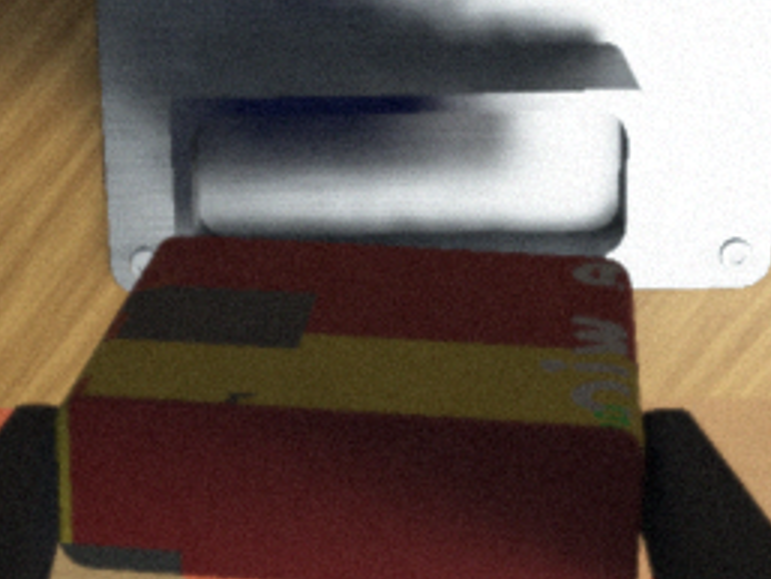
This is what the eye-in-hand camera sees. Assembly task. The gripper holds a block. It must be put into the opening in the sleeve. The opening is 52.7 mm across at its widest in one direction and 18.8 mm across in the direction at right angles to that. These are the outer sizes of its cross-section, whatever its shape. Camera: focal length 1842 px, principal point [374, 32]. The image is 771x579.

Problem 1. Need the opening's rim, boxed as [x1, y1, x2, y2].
[190, 110, 629, 262]
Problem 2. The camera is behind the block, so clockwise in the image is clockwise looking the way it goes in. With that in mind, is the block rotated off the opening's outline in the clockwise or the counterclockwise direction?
It's rotated off in the clockwise direction.
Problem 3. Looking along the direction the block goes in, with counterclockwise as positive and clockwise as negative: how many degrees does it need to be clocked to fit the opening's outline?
2°
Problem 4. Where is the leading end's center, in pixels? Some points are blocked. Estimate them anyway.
[389, 318]
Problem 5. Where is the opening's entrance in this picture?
[410, 187]
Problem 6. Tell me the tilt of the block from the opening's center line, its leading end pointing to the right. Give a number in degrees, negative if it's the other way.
7
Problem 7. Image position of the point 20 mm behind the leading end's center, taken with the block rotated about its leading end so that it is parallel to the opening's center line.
[392, 403]
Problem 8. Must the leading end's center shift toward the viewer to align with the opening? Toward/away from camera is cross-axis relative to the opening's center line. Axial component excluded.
Yes
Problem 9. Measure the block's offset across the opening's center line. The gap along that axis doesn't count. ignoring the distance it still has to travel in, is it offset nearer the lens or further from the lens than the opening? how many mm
further from the lens, 5 mm
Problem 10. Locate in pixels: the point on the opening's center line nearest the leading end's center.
[416, 277]
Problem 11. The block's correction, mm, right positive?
3 mm
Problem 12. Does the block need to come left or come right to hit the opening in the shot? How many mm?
Right, 3 mm
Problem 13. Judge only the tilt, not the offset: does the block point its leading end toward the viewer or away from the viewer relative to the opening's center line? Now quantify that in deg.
1° away
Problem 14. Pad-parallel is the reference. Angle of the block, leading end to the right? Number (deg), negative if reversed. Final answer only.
7
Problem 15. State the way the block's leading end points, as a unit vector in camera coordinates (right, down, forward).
[0.11, -0.25, 0.96]
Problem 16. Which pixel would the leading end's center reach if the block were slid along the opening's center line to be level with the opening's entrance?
[386, 224]
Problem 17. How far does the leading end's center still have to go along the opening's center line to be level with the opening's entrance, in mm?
28 mm
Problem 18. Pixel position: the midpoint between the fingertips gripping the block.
[352, 454]
